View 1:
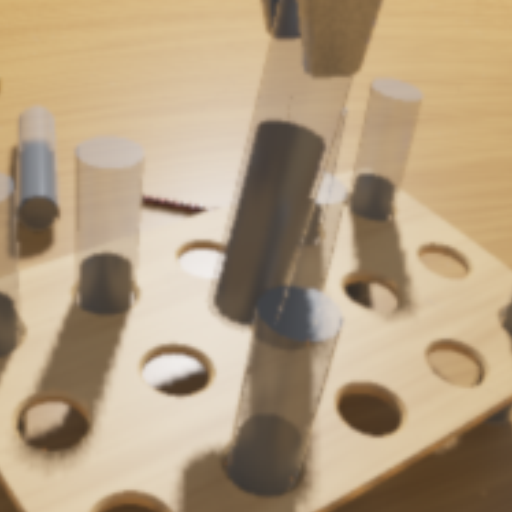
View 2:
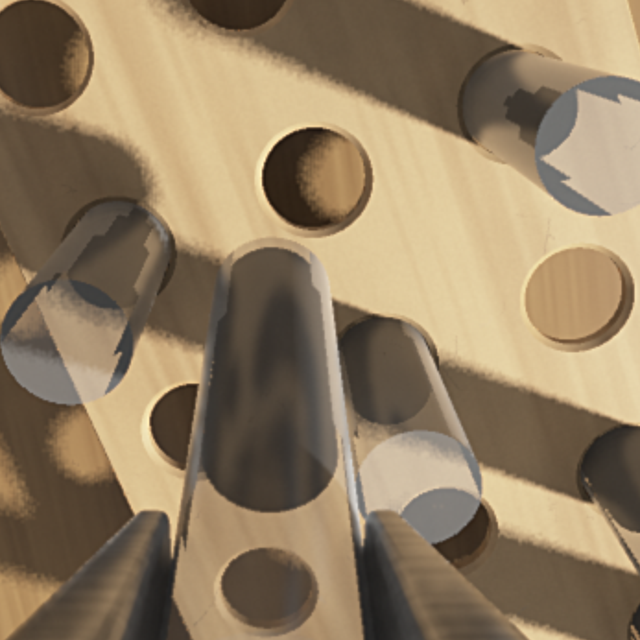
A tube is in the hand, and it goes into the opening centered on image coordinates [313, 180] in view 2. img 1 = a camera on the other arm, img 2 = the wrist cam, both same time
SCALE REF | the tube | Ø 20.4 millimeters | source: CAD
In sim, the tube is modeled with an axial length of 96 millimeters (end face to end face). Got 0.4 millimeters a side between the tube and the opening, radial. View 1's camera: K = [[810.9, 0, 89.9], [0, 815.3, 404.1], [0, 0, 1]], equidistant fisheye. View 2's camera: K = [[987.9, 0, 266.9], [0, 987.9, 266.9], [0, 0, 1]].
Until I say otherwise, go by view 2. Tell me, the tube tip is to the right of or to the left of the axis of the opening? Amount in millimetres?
8.4 mm left
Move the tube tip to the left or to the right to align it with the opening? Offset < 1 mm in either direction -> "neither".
right
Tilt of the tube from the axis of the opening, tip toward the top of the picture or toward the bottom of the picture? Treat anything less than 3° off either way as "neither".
up
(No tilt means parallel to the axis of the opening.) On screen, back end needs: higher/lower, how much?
Higher, 6°
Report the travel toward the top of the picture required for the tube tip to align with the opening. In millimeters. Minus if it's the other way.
14.1
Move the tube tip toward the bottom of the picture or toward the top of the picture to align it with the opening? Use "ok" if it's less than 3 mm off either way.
up
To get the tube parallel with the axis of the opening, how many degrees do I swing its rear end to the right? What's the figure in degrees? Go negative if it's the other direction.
0
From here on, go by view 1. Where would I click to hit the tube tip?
(242, 310)
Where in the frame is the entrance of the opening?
(177, 369)
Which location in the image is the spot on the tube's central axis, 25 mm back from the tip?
(264, 235)
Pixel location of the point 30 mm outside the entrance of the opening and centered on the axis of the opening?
(186, 290)
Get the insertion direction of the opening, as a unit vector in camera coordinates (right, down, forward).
[-0.01, 0.70, 0.72]
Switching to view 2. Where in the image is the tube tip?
(271, 289)
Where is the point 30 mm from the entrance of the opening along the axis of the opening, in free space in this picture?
(321, 213)
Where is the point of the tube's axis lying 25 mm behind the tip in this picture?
(271, 352)
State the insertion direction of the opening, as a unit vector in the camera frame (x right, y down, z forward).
[0.00, -0.27, 0.96]
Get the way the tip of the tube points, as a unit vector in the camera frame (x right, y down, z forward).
[0.01, -0.37, 0.93]
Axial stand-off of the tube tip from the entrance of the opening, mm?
28.1 mm
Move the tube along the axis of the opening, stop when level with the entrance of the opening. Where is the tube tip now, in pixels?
(272, 248)
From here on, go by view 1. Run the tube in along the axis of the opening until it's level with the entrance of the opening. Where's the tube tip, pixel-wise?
(229, 383)
